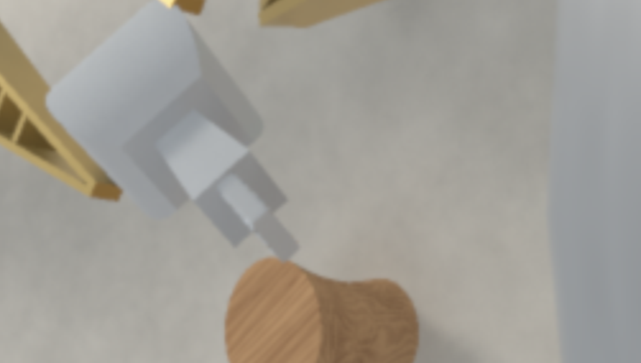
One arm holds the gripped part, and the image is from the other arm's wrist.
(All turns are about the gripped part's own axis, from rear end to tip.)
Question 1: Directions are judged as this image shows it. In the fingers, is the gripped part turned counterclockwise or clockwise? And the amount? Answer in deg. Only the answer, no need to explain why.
31° clockwise
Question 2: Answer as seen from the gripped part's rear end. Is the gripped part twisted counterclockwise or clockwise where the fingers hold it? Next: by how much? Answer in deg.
31° counterclockwise
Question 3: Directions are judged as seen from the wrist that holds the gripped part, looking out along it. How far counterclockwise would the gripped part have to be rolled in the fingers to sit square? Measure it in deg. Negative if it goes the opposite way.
-31
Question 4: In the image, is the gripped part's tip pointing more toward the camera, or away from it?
toward
